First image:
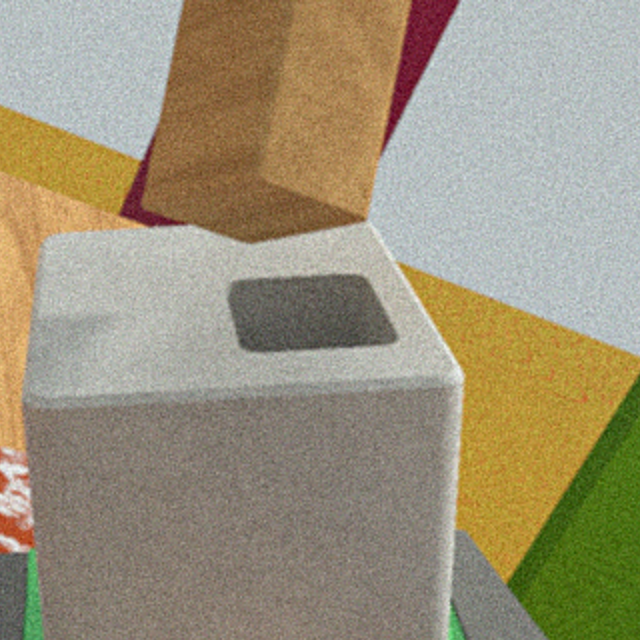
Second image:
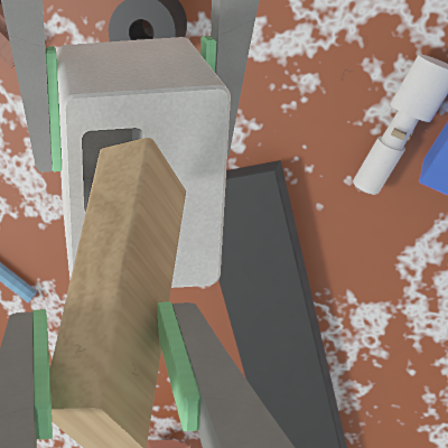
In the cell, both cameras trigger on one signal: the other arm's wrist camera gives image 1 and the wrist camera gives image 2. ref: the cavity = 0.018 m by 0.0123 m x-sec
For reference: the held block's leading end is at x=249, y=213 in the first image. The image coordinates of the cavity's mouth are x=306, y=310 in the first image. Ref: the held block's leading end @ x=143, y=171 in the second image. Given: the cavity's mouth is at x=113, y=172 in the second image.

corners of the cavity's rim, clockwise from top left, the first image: x=222, y=280, x=364, y=272, x=403, y=344, x=241, y=353
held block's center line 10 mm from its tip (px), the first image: x=275, y=85
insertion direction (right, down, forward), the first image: [0.06, 0.88, 0.47]
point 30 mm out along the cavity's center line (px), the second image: x=130, y=237
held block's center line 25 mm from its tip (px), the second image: x=122, y=283
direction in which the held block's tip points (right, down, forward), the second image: [0.21, -0.85, 0.49]
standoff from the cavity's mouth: 9.2 mm
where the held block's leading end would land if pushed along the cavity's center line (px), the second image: x=137, y=155
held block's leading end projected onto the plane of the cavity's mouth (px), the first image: x=251, y=328
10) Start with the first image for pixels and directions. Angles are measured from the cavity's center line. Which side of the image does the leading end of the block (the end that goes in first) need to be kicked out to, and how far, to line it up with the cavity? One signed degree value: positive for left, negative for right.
-11°
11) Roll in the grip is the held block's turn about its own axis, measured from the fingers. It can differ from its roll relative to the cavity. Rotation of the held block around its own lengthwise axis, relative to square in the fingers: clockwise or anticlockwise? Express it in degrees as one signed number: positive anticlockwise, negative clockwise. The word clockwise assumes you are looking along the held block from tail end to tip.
29
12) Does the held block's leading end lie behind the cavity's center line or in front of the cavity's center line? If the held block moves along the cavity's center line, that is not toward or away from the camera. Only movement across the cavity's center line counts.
in front
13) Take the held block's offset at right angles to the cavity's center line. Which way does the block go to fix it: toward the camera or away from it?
Away from the camera, 3.9 mm.
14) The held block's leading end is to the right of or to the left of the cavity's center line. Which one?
left
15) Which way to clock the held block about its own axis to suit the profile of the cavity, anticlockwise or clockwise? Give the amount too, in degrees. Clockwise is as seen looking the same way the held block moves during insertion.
clockwise, 25°
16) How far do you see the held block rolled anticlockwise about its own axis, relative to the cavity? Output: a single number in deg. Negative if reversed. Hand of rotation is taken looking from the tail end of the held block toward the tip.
25
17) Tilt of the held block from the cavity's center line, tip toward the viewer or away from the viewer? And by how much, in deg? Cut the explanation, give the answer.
toward, 31°
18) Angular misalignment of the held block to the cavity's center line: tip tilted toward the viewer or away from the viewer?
toward
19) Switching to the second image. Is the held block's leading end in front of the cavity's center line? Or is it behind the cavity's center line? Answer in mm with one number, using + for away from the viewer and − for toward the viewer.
-2.0
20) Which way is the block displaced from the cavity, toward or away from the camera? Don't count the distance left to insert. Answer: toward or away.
toward
